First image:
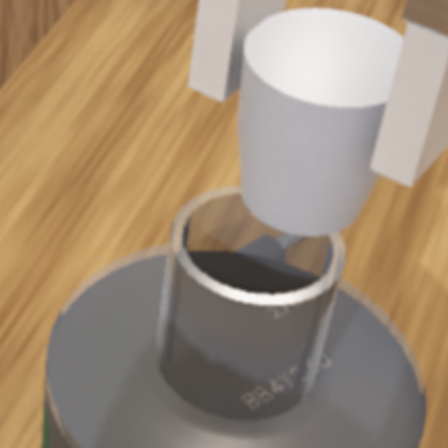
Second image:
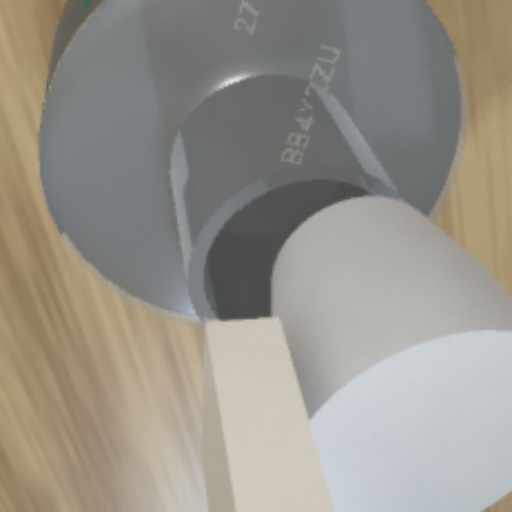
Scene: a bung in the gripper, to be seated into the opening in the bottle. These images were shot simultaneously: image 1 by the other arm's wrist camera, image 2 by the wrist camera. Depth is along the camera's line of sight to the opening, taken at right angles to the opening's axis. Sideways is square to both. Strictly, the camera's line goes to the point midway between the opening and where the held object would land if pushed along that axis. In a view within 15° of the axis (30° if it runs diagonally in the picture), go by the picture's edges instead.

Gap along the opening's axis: 9.1 mm
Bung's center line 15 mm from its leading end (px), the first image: [315, 126]
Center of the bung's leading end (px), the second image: [356, 271]
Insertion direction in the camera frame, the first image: [0.00, 0.76, 0.65]
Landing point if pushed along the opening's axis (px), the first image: [292, 235]
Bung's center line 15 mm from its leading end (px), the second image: [393, 351]
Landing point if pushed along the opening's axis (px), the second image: [337, 230]
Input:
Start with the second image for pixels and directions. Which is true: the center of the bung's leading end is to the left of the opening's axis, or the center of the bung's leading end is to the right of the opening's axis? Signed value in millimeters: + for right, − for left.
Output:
5.6
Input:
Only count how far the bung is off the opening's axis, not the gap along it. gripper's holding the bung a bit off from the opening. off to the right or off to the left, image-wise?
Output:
to the right
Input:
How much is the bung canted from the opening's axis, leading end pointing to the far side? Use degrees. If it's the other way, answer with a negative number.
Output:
0
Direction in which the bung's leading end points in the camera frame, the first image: [0.00, 0.76, 0.65]
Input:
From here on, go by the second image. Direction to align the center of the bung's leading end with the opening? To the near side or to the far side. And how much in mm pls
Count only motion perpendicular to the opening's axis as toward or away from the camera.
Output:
3.5 mm to the far side
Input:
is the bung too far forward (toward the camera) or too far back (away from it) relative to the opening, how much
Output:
too far forward, 3.5 mm
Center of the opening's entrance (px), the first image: [257, 241]
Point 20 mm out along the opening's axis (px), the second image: [342, 370]
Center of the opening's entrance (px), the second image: [305, 269]
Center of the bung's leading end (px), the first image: [300, 196]
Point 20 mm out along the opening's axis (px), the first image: [274, 152]
